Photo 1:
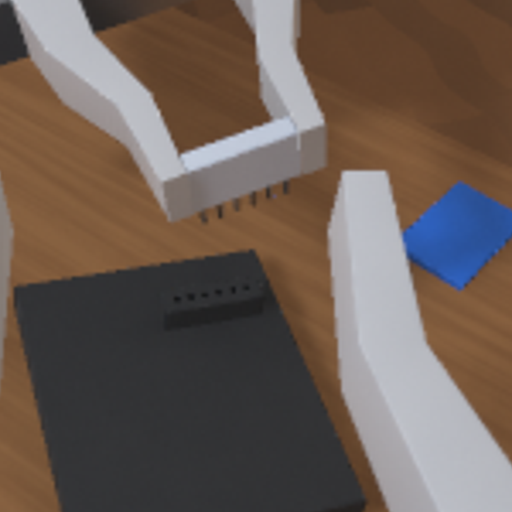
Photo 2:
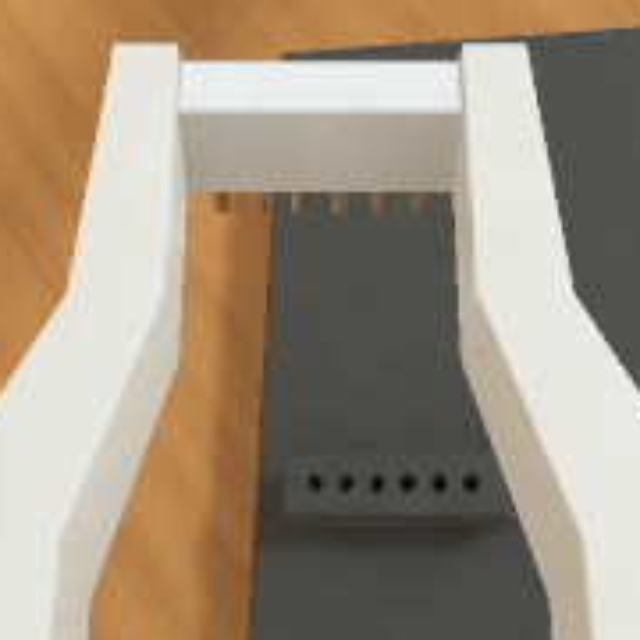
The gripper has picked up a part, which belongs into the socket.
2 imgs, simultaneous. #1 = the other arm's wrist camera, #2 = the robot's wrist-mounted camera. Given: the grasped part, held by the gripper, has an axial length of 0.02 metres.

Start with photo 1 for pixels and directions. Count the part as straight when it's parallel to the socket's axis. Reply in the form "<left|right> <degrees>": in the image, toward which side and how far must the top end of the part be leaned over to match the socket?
right 9
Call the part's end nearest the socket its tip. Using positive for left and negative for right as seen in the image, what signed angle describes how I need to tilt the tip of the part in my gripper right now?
9°
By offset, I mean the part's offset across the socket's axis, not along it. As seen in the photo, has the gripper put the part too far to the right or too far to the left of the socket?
It has put it too far to the right.
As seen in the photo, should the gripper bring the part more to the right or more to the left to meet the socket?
It should bring it more to the left.
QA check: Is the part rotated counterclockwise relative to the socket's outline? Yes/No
Yes
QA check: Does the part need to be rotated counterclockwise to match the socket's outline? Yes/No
No
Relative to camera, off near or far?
Near
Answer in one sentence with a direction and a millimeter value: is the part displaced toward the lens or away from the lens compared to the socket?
It is displaced 15.7 mm toward the lens.
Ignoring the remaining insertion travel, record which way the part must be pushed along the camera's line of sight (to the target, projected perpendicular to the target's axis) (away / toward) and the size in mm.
Away, 15.7 mm
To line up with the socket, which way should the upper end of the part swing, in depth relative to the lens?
Away from the lens
